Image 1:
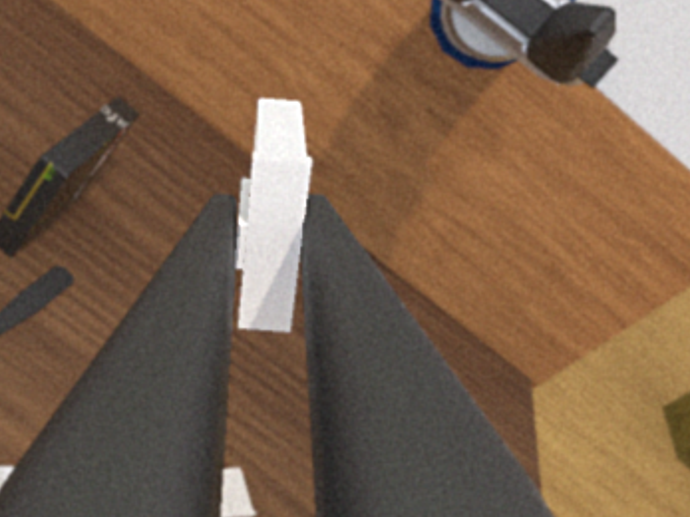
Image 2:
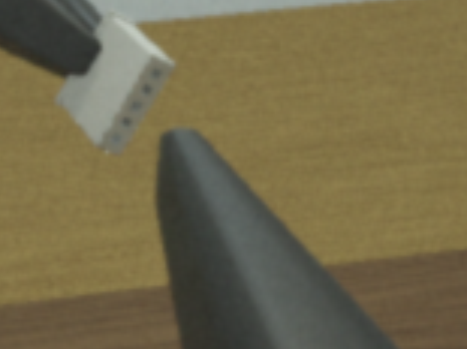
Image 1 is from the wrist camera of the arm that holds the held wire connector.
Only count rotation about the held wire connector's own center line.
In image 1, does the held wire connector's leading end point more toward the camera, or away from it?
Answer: Away
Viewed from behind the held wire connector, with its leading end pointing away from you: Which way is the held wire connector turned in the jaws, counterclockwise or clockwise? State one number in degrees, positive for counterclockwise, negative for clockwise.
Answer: -5
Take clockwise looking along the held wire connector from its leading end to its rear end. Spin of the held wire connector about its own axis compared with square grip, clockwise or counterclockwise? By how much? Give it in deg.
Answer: 5° counterclockwise
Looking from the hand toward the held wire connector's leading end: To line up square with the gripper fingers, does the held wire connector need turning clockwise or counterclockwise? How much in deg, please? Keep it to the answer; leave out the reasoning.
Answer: 5° counterclockwise
